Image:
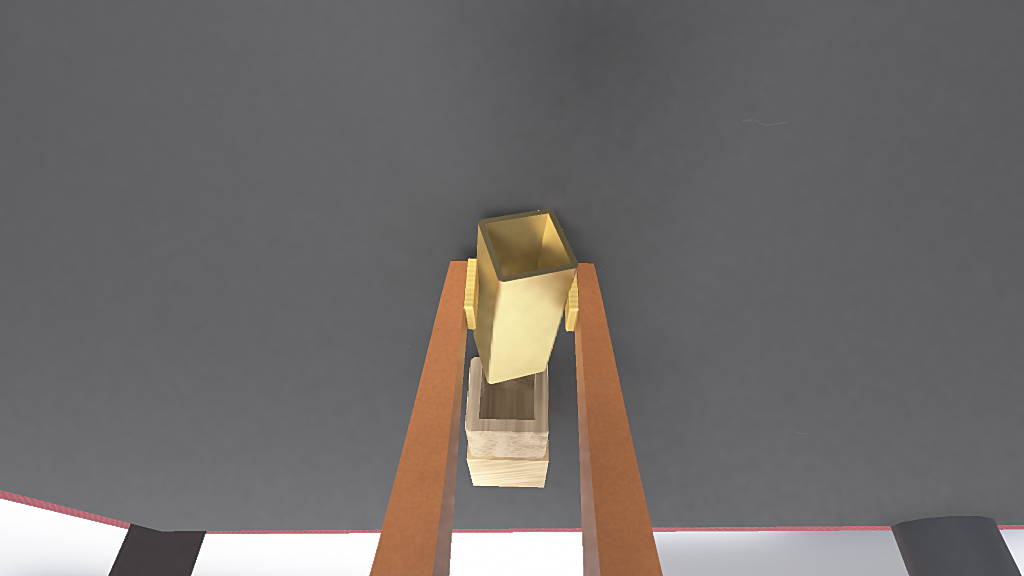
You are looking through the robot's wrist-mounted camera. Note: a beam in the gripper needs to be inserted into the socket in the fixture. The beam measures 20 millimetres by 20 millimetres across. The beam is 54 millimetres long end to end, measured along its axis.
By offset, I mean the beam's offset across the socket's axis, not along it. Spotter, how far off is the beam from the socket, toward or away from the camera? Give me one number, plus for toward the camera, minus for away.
-3.2 mm

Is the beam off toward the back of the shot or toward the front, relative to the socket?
Toward the back

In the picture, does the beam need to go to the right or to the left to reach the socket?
It needs to go to the left.

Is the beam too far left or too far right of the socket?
right

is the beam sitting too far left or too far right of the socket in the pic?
too far right

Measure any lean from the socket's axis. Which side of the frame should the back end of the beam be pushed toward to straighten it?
Left

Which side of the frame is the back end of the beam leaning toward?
Right

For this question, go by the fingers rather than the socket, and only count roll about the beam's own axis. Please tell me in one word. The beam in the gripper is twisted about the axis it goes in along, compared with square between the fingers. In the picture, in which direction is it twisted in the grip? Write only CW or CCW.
CCW

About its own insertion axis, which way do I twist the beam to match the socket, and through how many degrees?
Clockwise, through 18 degrees.

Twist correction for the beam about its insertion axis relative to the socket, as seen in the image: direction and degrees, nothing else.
clockwise 18°
